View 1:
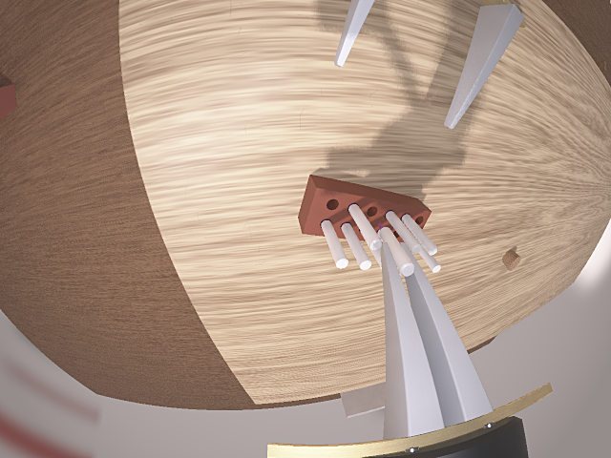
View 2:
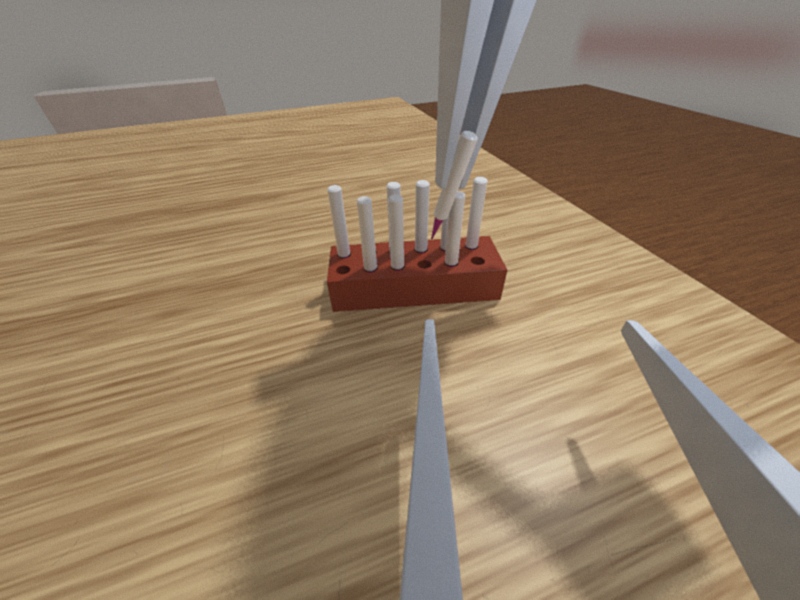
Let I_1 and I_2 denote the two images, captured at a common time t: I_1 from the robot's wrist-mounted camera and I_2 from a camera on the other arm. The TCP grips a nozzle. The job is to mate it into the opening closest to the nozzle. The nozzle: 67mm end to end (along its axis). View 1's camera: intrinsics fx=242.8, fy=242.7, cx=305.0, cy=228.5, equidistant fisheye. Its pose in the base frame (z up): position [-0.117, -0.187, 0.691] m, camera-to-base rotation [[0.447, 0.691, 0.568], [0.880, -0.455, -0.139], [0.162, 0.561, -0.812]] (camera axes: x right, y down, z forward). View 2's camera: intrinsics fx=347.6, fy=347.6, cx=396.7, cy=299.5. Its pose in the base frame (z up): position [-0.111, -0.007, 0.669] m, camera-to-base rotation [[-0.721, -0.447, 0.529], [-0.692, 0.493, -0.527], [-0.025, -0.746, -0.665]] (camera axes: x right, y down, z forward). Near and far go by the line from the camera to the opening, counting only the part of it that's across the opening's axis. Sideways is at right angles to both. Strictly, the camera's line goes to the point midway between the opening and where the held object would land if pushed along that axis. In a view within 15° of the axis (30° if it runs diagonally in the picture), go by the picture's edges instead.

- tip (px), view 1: [378, 222]
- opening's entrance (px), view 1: [372, 211]
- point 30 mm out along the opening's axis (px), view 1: [386, 231]
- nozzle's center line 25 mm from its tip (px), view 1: [387, 236]
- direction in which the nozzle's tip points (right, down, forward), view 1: [0.03, -0.41, 0.91]
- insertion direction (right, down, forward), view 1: [-0.16, -0.56, 0.81]
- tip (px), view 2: [431, 238]
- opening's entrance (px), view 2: [424, 264]
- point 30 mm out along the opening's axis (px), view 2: [425, 225]
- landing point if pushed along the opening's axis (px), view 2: [430, 265]
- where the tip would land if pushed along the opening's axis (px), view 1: [368, 209]
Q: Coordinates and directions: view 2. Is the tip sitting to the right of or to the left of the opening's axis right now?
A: right
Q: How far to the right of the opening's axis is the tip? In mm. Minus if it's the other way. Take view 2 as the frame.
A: 4.2
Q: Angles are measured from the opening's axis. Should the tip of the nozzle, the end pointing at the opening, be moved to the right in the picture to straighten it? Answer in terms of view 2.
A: Yes
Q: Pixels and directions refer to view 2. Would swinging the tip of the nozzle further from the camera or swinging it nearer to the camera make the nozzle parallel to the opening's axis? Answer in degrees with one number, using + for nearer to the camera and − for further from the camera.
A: 5.4
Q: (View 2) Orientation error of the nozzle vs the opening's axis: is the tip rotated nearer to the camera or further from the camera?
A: further
